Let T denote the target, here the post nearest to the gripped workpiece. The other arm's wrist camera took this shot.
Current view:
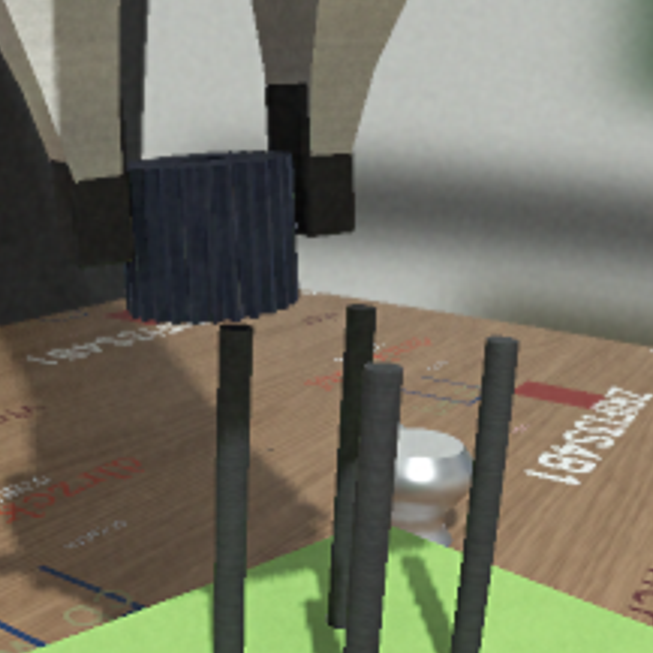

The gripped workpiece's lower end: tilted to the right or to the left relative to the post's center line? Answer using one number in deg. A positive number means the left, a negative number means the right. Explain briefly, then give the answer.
Lower end at (213, 302)
20 mm back along its center line: (204, 180)
If it were straight, that would be at (217, 180)
The difference has a component of 12.8 px to the left
At about 6.29 px/mm, that's 12.8 / 6.29 = 2.0 mm
Its top leans asin(2.0 / 20) = 6° that way, so its lower end points to the right
So: -6
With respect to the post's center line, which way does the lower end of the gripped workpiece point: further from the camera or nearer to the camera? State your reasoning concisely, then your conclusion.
If it were straight, the gripped workpiece would be seen about 79° from end-on
It's seen about 77° from end-on
Its top leans 79 - 77 = 2° nearer to the camera, so its lower end points further from the camera
So: Further
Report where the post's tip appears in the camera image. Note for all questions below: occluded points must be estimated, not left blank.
(236, 326)
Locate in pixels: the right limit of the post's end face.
(253, 327)
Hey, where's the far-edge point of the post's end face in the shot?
(236, 323)
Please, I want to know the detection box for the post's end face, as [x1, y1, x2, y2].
[219, 323, 253, 330]
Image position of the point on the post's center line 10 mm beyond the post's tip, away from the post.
(238, 266)
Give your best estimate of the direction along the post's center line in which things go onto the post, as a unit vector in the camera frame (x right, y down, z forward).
[-0.06, 0.96, 0.28]
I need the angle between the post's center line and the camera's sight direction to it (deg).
78
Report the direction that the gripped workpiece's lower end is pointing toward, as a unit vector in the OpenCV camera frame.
[0.04, 0.94, 0.33]
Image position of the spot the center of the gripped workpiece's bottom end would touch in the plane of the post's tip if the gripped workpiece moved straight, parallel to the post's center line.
(212, 325)
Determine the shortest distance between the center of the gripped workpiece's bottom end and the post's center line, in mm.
4.0
